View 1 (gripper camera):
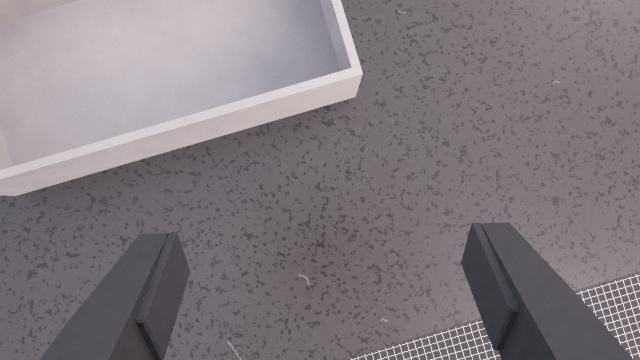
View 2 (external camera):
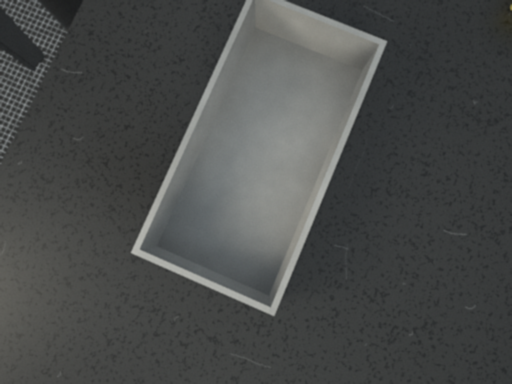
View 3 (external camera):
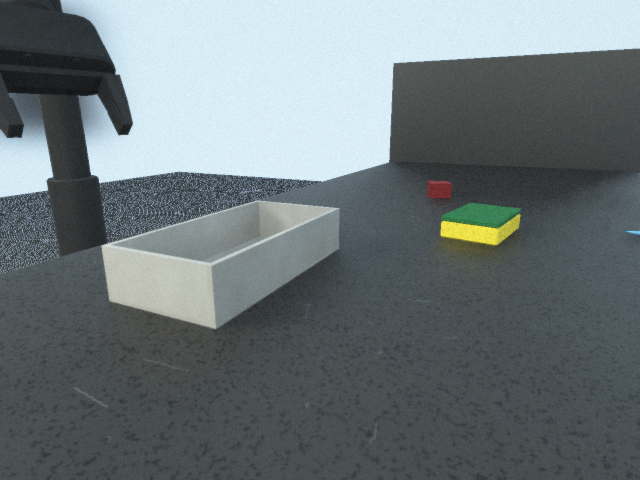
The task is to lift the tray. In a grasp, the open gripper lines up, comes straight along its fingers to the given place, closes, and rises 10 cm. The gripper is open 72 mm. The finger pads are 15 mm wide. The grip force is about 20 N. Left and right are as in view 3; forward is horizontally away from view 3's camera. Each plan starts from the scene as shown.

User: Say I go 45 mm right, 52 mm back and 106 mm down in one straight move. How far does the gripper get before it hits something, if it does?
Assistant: About 95 mm

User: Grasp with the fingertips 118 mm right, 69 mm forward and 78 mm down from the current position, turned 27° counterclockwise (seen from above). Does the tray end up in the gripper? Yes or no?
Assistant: No

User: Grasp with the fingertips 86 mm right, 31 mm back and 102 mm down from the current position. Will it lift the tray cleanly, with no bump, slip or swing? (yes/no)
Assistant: no

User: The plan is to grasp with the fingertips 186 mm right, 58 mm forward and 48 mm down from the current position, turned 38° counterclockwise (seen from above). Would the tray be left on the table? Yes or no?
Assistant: Yes

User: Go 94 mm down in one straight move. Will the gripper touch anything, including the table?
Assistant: No

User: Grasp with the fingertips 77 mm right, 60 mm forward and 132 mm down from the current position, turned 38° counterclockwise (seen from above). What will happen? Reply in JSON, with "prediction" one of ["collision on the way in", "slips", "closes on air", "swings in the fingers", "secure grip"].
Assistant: {"prediction": "collision on the way in"}
